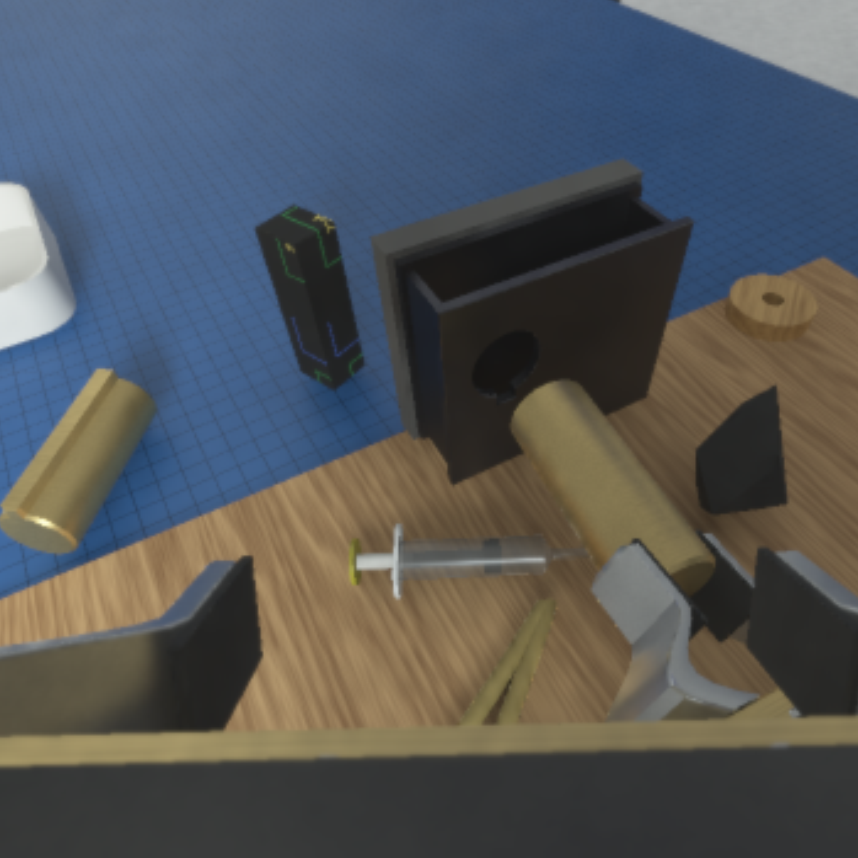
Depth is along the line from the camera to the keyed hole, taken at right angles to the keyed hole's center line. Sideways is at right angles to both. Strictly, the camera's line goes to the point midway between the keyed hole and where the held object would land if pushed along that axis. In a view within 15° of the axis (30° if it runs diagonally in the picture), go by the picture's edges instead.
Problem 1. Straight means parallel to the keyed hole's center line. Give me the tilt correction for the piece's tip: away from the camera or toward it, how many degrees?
Toward the camera, 3°
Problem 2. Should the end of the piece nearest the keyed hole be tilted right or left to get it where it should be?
left
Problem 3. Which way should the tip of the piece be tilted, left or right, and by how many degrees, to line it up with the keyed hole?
Left, 5 degrees
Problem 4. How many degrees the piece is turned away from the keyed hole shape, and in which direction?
4° clockwise
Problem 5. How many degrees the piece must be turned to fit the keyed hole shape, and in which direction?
4° counterclockwise
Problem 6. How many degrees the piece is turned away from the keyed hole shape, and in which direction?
4° clockwise
